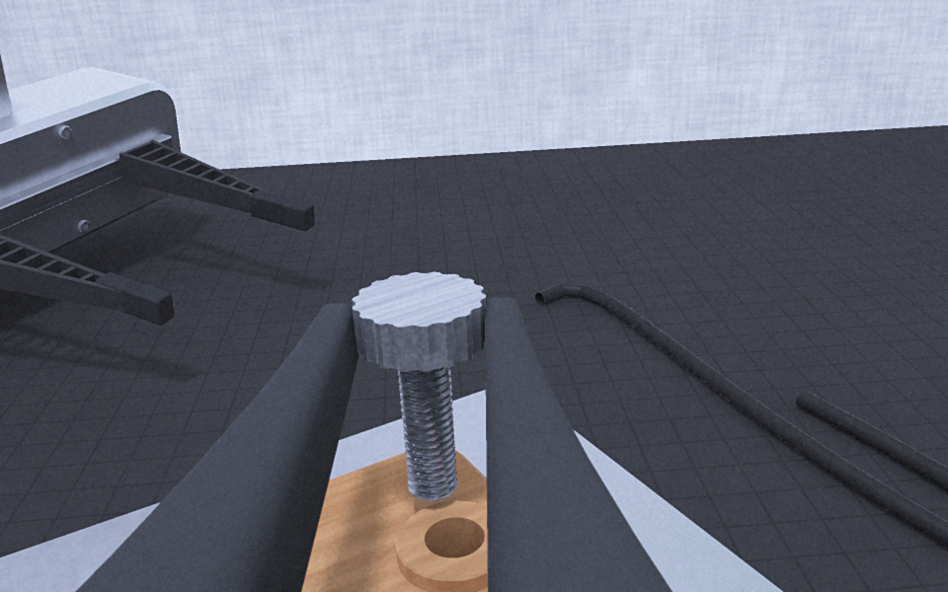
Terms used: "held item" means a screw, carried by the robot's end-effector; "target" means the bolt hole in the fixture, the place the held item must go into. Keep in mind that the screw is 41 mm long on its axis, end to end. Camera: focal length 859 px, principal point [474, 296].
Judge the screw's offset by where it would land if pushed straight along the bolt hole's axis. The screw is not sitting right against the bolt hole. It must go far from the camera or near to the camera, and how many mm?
Near to the camera, by 12.5 mm.

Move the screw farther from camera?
No

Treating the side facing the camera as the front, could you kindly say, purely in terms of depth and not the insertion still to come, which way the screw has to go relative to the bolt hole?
Toward the front

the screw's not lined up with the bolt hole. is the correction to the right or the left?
to the right

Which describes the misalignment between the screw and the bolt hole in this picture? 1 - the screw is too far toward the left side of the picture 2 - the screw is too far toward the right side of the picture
1
